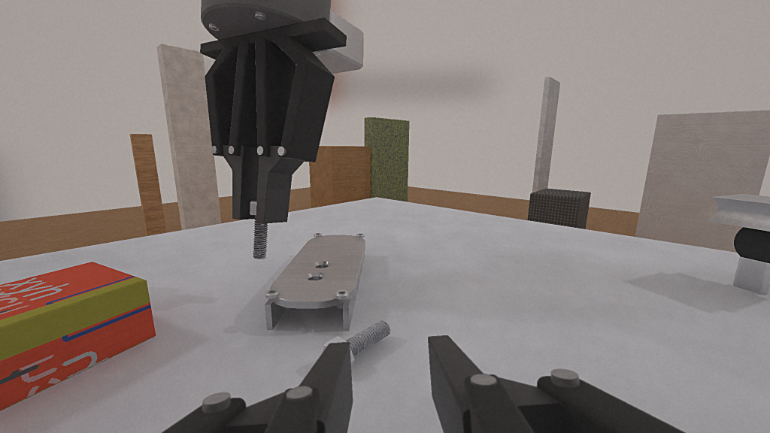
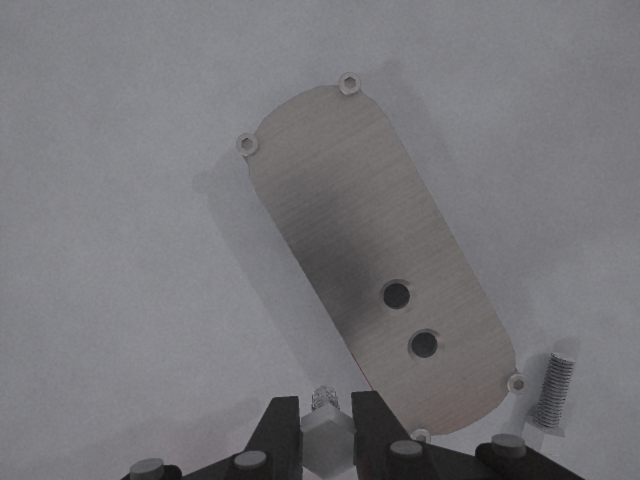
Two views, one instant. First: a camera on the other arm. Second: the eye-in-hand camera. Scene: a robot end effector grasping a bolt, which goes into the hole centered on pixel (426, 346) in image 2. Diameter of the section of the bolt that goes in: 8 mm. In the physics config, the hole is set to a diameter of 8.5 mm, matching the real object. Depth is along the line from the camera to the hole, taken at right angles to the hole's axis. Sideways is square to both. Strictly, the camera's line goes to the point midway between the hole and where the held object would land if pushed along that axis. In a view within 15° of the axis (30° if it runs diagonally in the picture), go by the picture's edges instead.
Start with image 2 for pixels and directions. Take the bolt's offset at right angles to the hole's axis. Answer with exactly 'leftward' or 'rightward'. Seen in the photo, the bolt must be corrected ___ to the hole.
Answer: rightward
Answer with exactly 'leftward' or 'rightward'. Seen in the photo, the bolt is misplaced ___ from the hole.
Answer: leftward
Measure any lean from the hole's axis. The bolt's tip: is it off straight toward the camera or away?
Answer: Away, by 8°.
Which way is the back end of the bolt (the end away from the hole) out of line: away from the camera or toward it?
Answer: Toward it
